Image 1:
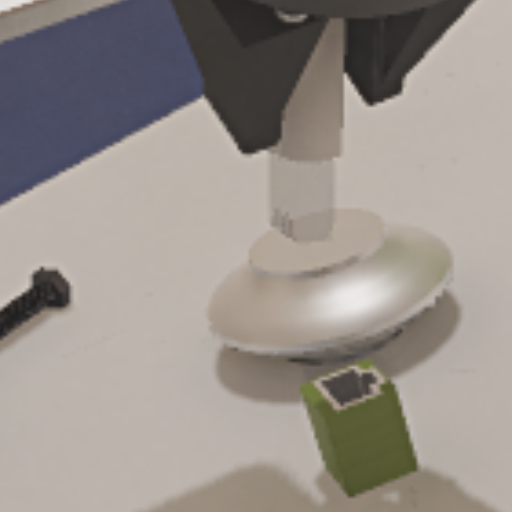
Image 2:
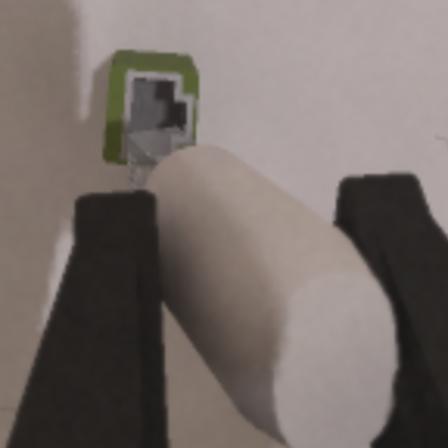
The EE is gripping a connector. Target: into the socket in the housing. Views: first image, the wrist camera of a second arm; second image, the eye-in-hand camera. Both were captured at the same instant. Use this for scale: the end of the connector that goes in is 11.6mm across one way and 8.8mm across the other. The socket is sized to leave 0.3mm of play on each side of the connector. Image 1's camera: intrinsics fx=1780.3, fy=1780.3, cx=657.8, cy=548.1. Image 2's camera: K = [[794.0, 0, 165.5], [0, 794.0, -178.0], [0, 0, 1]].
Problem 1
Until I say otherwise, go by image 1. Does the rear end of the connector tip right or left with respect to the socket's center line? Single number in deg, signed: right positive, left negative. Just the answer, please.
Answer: +17
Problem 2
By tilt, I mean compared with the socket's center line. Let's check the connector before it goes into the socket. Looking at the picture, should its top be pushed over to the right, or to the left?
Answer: Left
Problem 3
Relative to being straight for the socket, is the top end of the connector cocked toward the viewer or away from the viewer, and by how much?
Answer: Away from the viewer, 3°
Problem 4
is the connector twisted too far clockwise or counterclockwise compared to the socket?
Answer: counterclockwise
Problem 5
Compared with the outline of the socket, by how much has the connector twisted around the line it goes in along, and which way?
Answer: Anticlockwise, 7°.
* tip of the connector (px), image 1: (299, 232)
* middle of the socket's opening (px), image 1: (347, 387)
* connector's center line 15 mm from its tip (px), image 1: (300, 150)
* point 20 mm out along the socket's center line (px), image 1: (318, 294)
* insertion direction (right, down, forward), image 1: [0.16, 0.80, 0.57]
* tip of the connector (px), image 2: (153, 177)
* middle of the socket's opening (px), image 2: (151, 116)
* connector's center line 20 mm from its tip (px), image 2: (214, 239)
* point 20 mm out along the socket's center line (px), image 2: (152, 148)
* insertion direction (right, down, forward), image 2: [-0.03, 0.14, 0.99]
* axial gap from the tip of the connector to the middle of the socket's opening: 32.8 mm
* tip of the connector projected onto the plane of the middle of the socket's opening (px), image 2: (151, 117)
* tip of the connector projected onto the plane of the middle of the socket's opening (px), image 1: (347, 387)
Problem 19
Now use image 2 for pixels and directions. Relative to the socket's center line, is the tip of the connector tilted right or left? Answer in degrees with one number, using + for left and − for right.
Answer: +17
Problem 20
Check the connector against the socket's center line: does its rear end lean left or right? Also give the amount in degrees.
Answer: 17 degrees right
